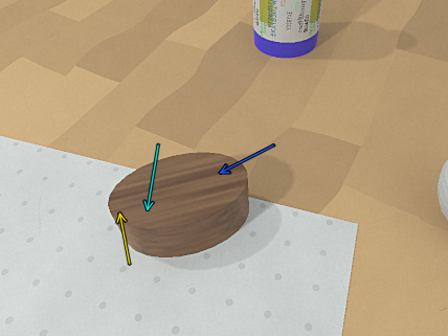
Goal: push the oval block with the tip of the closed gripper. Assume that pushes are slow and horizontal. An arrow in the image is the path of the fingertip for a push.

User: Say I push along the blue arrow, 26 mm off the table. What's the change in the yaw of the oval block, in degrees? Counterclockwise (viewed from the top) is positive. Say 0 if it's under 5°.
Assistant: 0
